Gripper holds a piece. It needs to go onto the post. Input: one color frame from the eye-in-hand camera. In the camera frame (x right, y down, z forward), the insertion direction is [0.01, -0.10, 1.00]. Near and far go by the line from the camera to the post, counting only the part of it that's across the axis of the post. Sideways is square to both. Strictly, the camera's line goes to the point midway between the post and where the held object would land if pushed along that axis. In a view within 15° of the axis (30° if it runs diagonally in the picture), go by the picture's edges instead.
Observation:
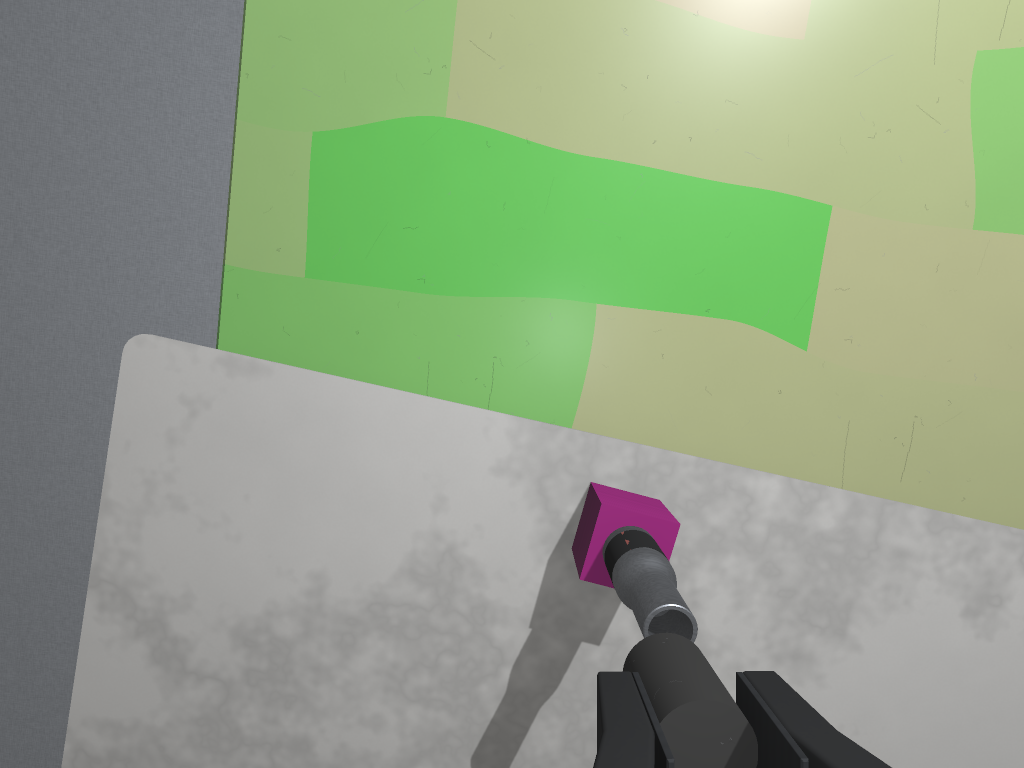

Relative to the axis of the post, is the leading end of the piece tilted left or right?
left
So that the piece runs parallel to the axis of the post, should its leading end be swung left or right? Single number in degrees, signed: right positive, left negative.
+2
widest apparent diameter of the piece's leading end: 86 px
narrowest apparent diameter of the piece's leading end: 84 px
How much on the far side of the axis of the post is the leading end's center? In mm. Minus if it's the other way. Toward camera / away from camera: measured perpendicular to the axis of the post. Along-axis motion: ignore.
+0.7
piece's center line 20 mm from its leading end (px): (695, 735)
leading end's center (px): (665, 674)
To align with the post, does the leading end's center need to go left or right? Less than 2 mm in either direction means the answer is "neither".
right
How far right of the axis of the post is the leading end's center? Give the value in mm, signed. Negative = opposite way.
-5.9
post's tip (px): (670, 630)
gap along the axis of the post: 12.4 mm
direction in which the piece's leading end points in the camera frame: [0.00, -0.02, 1.00]
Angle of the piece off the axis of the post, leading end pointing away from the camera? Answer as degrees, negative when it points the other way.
+4
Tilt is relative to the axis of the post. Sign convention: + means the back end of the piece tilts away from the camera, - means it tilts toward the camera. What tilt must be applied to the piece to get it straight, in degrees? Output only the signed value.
+4
